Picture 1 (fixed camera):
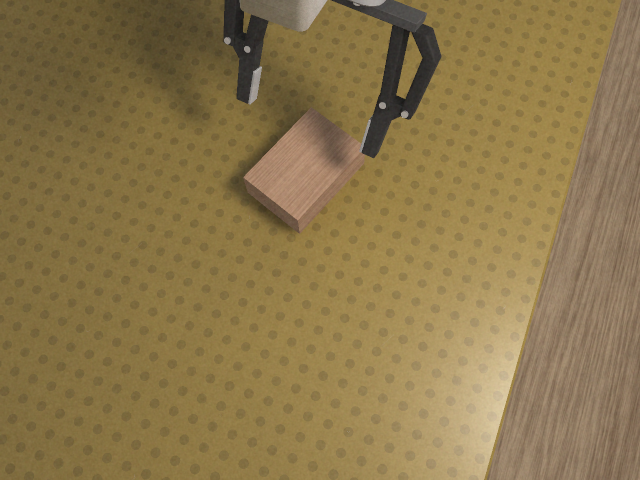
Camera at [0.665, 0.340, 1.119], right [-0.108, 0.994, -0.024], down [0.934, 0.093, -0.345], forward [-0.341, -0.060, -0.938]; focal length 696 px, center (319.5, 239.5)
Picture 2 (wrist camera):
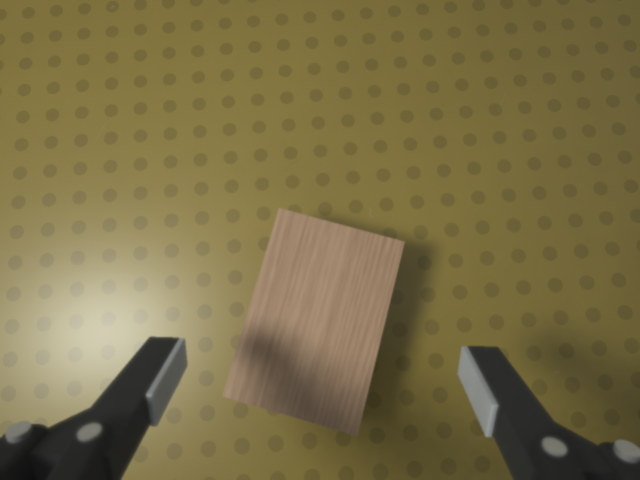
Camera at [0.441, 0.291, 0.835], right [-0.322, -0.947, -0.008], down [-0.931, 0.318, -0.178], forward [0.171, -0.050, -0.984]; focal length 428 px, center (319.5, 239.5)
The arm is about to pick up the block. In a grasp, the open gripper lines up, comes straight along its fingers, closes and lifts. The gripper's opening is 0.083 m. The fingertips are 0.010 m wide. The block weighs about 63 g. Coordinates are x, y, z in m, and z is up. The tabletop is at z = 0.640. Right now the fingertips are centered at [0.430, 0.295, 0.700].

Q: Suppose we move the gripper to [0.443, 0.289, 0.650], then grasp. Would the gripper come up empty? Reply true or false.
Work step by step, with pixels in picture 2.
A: Open fingertips: [228, 306] and [423, 311]
Their height above the table: 0.010 m
Way in: clear.
The fingers overlap it by 0.022 m from their tips.
Width at the pads: 0.056 m
Once gripped, the pads press on it about 10° from head-on.
Weight: about 63 g
Center of mass: [316, 316]
The pads can hold that.
Answer: false

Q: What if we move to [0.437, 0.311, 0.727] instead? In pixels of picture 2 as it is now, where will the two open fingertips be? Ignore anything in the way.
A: [80, 355] and [419, 365]

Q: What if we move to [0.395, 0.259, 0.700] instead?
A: [335, 426] and [619, 435]

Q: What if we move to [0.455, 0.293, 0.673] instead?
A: [195, 279] and [416, 285]

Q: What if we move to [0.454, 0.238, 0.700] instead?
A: [336, 220] and [596, 226]

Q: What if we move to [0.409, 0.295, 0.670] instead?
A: [227, 400] and [455, 407]

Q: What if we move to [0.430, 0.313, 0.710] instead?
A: [114, 375] and [411, 384]
